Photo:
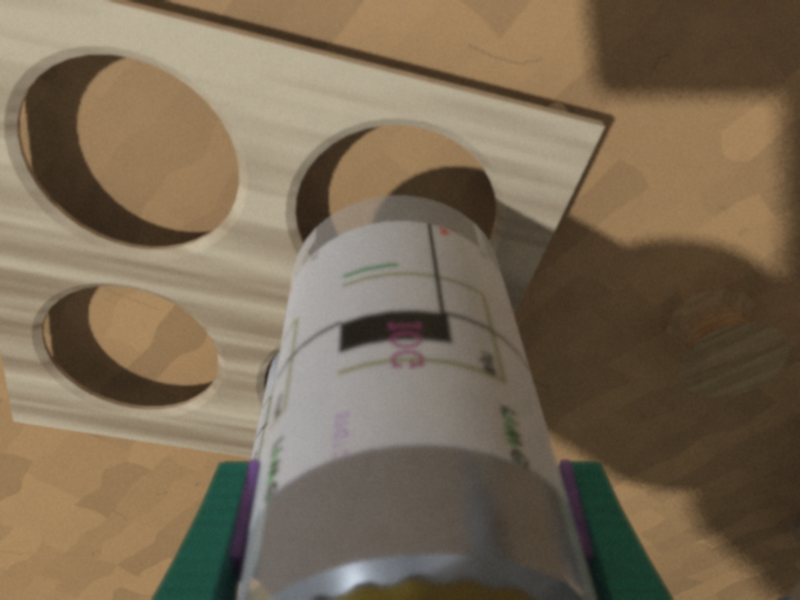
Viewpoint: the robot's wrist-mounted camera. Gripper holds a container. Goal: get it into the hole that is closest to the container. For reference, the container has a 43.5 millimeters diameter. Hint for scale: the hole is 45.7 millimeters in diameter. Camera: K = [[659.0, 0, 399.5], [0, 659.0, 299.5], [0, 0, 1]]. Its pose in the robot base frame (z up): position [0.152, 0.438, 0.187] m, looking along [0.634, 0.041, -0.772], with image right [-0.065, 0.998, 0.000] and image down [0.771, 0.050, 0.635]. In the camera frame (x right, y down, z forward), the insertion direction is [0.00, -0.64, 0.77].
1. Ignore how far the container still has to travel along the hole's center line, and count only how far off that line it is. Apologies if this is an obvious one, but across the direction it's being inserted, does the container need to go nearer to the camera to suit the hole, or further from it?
nearer
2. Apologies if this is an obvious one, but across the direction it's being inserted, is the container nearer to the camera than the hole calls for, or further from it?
further
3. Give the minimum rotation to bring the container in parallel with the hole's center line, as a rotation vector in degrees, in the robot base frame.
[2, 3, 0]
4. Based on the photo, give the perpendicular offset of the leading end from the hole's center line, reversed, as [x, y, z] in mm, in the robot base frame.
[-5.2, -0.4, 0.0]
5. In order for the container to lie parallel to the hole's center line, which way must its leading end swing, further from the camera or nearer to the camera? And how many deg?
Nearer, 3 deg
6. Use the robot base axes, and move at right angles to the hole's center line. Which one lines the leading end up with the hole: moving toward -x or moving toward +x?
-x
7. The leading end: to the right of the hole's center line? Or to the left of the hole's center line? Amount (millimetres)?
Right, 0.1 mm
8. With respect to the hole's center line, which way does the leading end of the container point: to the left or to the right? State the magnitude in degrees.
Left, 2 deg
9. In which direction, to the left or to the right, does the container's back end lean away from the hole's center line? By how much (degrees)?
Right, 2 deg
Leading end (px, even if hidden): (396, 283)
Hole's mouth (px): (396, 222)
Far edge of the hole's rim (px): (395, 300)
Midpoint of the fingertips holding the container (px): (409, 471)
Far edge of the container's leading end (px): (395, 353)
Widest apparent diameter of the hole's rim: 203 px
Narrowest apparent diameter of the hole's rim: 171 px
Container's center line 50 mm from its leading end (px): (407, 470)
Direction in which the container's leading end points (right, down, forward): [-0.04, -0.59, 0.81]
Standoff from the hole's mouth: 15.5 mm
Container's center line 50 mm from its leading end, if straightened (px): (394, 482)
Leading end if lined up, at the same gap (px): (395, 263)
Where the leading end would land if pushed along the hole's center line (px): (396, 241)
